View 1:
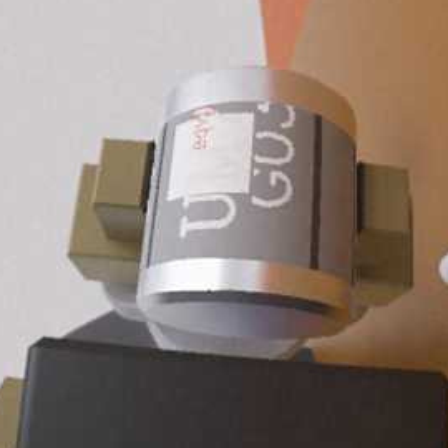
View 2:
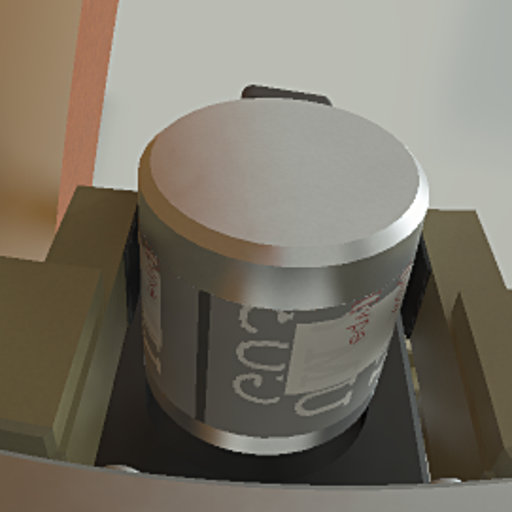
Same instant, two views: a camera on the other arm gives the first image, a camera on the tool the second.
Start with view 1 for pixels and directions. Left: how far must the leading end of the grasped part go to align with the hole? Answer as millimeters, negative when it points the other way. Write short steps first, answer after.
Leading end at [244, 323], hole at [239, 375]
Gap along the axis ≈ 11.7 mm
Pushed straight in, it lands at [239, 375]
Its miss has a component of 0.1 px left
Scale that way ≈ 4.6 px/mm
Offset = 0.1 / 4.6 = 0.0 mm
So: 0.0

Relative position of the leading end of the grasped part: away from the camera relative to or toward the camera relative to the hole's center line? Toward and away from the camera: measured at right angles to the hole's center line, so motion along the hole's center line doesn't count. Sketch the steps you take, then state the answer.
View 1: leading end at [244, 323], hole at [239, 375]
View 2: leading end at [261, 364], hole at [257, 389]
Let g be the gap along the axis, d the offset away from view 1's camera, and s the offset to the right in view 1
s ≈ 0.0 mm
In view 1 it looks 11.4 mm out along the axis: 1.0 g - 0.09 d = 11.4
In view 2 it looks 5.3 mm out along the axis: 0.61 g - 0.79 d - 0.01 s = 5.3
Solving: g = 11.6 mm, d = 2.3 mm
So: away

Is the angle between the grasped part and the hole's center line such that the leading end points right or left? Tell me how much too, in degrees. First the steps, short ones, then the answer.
Leading end at [244, 323]
50 mm back along its center line: [258, 124]
If it were straight, that would be at [258, 124]
The difference has a component of 0.3 px left
At about 4.02 px/mm, that's 0.3 / 4.02 = 0.1 mm
Its rear end leans asin(0.1 / 50) = 0° that way
So: 0°
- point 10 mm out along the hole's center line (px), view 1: [243, 329]
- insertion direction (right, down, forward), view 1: [-0.09, 0.97, -0.24]
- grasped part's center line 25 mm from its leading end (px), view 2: [272, 281]
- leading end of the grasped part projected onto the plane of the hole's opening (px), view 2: [257, 396]

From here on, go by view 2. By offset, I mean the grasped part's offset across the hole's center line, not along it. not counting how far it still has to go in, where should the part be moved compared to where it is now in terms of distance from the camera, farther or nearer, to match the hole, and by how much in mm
farther, 2.2 mm
